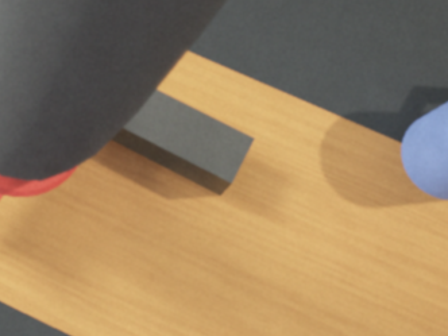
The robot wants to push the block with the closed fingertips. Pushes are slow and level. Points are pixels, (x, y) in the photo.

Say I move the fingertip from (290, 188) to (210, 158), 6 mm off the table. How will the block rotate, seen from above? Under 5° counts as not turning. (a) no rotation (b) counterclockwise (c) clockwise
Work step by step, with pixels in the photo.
In the photo, it goes mostly left.
The center of mass is at (171, 136). Projected to the push's height, it's at (170, 143).
The push's line passes through the center of mass.
Pushing left, through the center of mass, slides it with almost no turn.
Answer: a
